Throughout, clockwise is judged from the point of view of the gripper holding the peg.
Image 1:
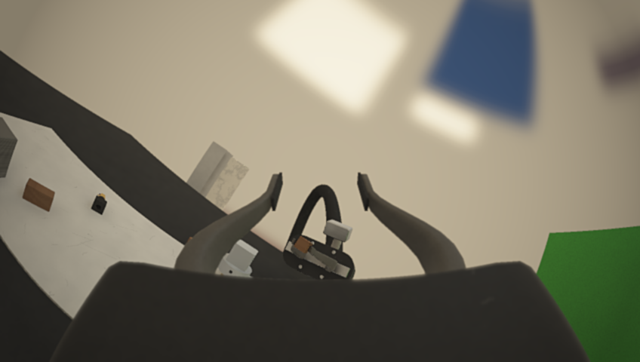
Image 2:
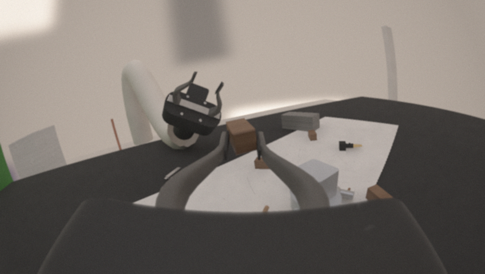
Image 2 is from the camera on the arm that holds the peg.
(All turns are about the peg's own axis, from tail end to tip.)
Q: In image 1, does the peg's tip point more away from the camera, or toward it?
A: toward
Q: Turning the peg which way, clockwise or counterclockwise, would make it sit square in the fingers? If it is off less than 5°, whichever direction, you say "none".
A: clockwise
